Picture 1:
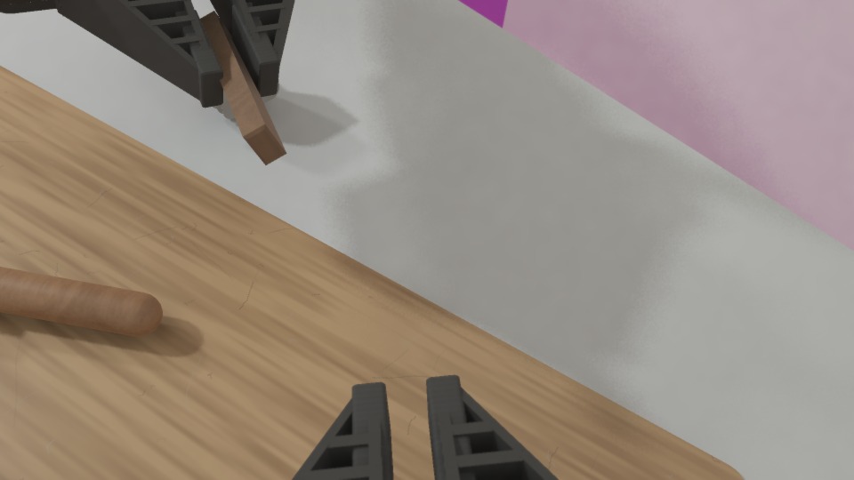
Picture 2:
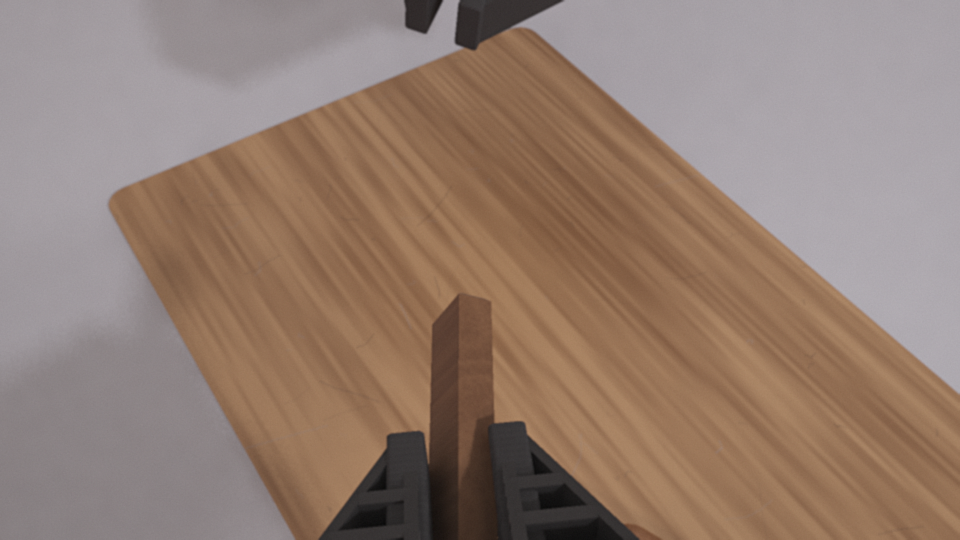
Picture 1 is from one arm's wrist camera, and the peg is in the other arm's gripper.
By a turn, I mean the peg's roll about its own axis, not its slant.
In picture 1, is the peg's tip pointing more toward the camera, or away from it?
Toward

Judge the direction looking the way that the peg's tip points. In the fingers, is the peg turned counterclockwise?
No
